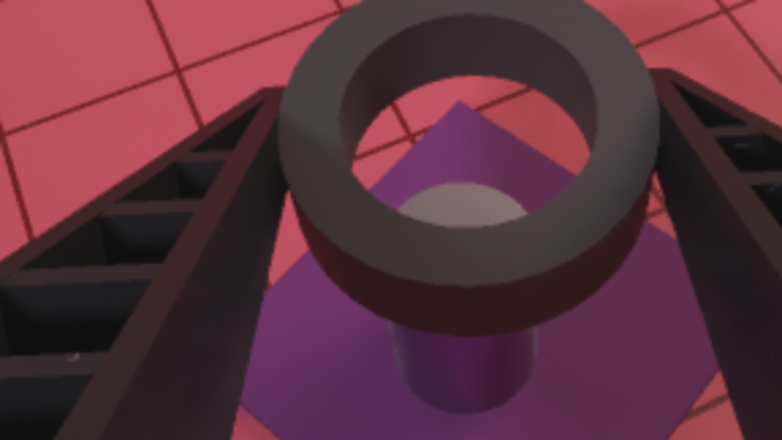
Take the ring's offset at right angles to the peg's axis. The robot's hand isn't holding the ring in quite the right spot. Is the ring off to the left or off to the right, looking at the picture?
It's off to the right.

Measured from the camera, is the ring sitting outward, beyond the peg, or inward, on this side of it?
Inward

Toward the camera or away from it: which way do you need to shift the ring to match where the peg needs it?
Away

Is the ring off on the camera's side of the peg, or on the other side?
the camera's side
